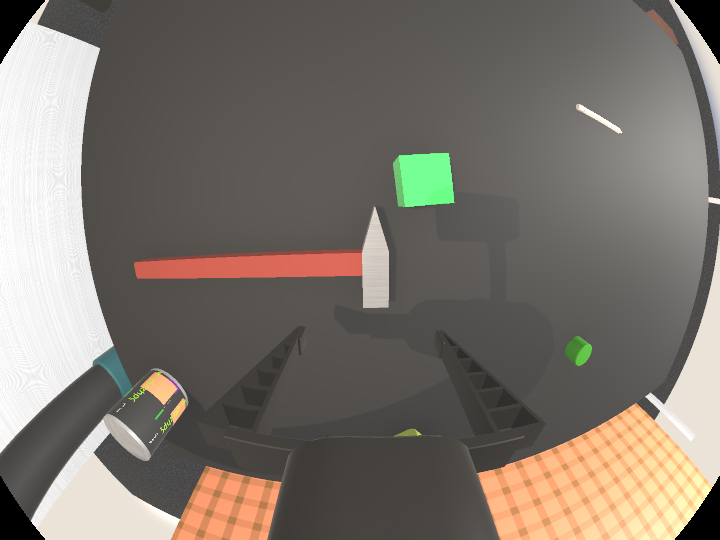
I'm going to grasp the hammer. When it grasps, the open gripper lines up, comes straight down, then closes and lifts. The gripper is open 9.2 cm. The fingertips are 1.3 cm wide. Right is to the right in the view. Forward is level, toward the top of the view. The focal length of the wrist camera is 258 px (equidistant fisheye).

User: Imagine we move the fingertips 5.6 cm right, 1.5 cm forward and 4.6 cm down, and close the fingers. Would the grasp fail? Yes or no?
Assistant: Yes

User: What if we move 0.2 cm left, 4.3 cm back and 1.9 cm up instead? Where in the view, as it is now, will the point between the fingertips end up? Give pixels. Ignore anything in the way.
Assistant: (368, 399)

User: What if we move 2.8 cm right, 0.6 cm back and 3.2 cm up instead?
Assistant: (418, 370)
